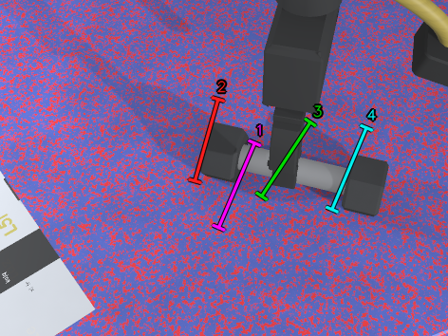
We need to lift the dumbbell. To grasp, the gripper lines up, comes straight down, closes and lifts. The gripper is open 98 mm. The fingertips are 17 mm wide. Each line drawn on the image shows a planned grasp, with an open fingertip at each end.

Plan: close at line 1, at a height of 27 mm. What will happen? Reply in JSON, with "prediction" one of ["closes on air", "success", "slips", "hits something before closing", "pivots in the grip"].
{"prediction": "hits something before closing"}
